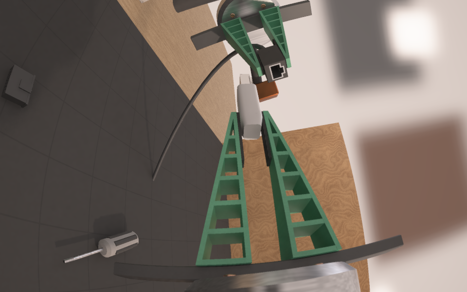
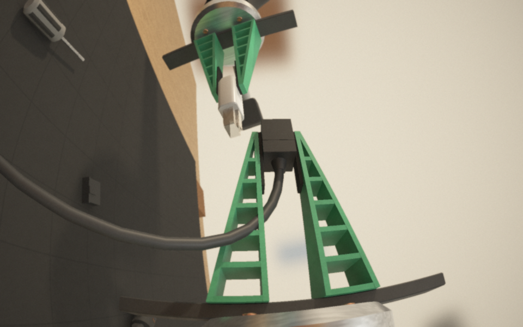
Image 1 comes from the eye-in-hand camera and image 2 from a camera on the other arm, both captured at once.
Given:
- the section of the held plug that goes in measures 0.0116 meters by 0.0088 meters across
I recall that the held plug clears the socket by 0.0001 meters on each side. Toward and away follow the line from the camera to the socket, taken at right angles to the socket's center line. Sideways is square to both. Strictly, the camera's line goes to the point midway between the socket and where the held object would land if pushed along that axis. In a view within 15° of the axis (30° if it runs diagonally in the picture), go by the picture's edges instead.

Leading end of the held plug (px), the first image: (244, 80)
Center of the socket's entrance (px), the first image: (276, 71)
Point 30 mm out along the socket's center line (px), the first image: (288, 97)
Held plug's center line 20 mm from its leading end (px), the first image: (247, 98)
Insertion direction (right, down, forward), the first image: [-0.12, -0.79, 0.61]
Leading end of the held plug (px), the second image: (232, 130)
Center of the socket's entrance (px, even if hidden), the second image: (274, 129)
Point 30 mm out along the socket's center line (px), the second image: (270, 97)
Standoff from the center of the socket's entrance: 3.2 mm
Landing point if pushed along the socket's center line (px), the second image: (232, 134)
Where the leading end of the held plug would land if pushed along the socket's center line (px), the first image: (243, 77)

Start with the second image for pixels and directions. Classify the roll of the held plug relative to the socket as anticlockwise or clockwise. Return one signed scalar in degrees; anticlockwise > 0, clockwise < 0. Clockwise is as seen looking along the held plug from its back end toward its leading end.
-18.0

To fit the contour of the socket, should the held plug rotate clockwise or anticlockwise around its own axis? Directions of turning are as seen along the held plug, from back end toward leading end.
Anticlockwise

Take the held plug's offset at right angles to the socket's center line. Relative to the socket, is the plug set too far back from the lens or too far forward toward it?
Too far back from the lens, 3.0 mm.

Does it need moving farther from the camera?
No.

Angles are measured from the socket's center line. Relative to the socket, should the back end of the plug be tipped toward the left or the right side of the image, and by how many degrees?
Toward the right side, 3.7 degrees

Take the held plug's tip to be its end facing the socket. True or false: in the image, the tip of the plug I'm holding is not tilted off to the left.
True
